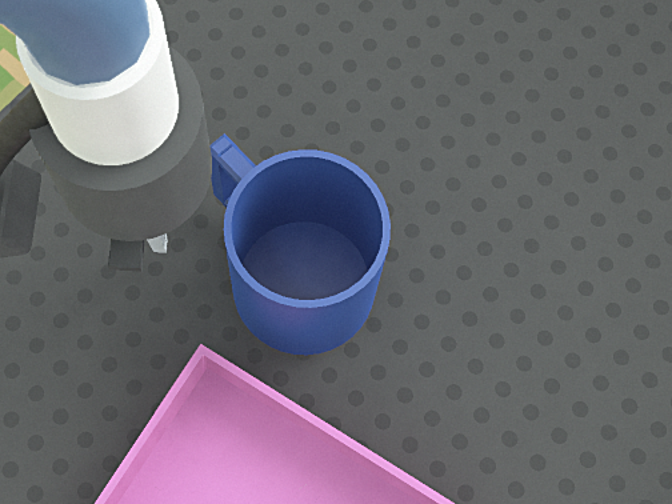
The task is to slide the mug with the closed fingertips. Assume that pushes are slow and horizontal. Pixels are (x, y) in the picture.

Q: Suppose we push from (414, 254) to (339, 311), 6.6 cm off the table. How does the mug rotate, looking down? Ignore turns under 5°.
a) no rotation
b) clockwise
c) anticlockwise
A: b
